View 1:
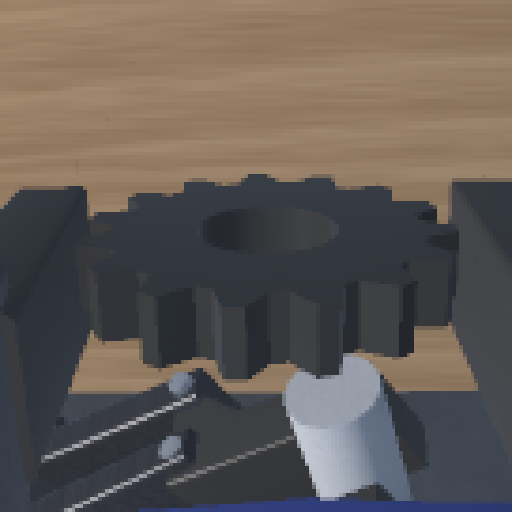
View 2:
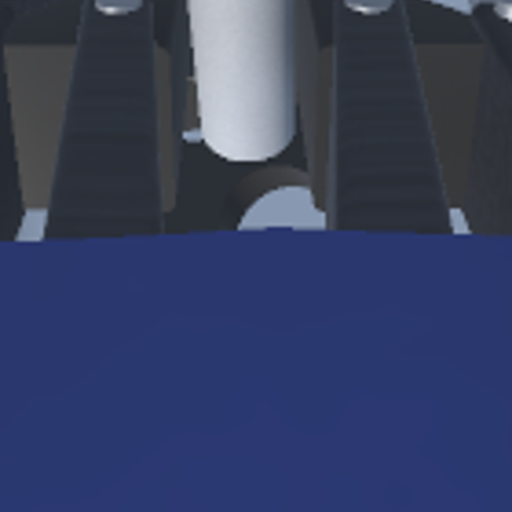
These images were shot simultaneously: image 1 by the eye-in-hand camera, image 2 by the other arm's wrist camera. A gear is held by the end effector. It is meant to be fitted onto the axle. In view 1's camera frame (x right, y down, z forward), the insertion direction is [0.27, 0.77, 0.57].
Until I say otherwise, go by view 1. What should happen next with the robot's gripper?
Tilt the gear's back end 17° left and 14° towards the camera, pivoting on its leading end. Shift the gear 3.9 mm right and 4.1 mm towards the camera. Then guide it straight on.
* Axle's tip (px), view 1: (332, 389)
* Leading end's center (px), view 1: (268, 291)
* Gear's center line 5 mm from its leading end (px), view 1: (268, 255)
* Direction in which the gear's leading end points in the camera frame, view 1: [0.02, 0.94, 0.35]
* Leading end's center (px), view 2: (272, 217)
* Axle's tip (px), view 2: (248, 125)
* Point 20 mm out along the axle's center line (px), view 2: (252, 206)
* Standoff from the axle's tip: 16.7 mm
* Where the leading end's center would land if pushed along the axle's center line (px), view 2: (270, 149)
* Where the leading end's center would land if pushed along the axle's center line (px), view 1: (299, 379)
